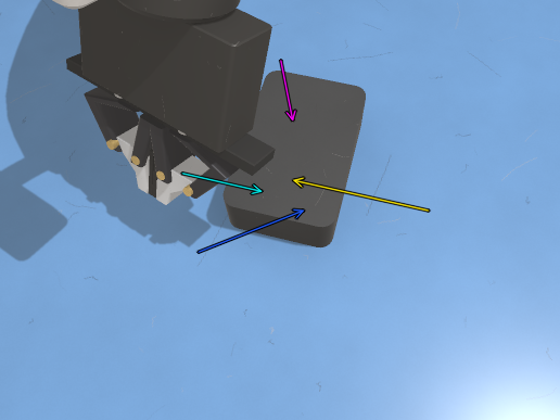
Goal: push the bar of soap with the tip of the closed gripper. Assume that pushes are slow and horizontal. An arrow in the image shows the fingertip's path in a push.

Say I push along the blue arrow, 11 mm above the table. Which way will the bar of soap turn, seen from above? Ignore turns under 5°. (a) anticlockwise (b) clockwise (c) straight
a
